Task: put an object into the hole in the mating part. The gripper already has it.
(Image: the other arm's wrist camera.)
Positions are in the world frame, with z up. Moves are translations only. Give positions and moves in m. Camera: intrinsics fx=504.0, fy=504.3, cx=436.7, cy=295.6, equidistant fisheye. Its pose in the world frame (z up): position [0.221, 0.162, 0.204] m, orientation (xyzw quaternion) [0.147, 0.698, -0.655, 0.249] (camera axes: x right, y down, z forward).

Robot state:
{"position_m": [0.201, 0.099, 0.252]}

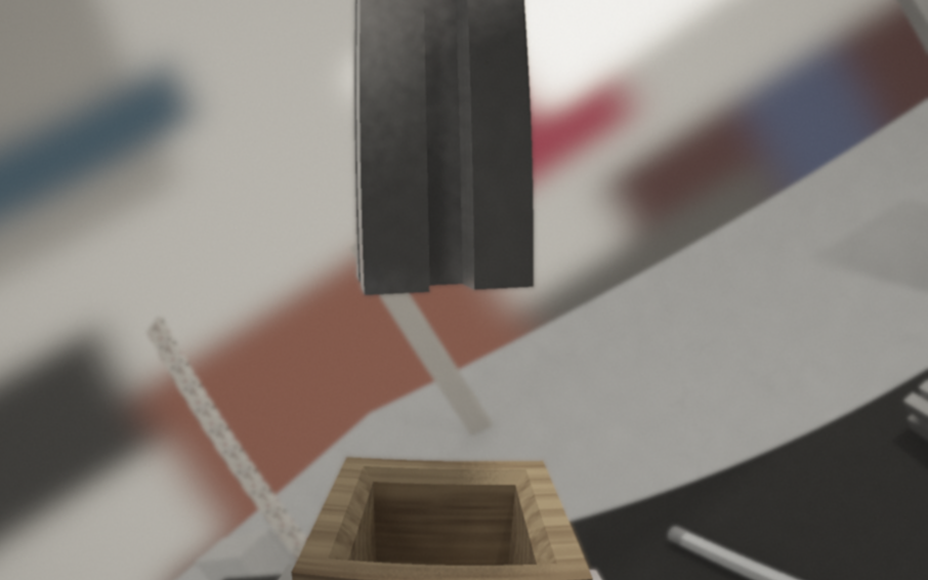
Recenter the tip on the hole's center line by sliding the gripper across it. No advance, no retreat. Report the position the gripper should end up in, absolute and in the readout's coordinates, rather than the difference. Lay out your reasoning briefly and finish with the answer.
Now at [0.201, 0.099, 0.252]
Move by [-0.002, 0.009, -0.001]
x: 0.201 - 0.002 = 0.199
y: 0.099 + 0.009 = 0.108
z: 0.252 - 0.001 = 0.251
Final answer: [0.199, 0.108, 0.251]
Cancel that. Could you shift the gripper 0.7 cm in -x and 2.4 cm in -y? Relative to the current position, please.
[-0.007, -0.024, 0.000]
